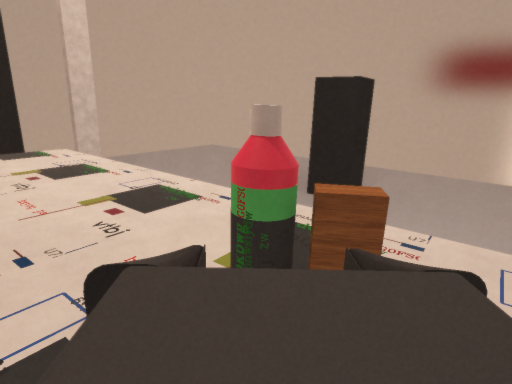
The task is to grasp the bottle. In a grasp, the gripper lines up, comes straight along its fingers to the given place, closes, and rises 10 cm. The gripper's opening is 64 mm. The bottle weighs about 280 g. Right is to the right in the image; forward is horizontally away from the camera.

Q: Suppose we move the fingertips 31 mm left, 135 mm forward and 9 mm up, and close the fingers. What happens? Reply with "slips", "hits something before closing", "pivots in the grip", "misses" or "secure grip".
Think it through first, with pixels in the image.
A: Open fingertips: (193, 172) and (267, 174)
Their height above the table: 110 mm
Way in: a finger hits the bottle at (269, 170).
Answer: hits something before closing
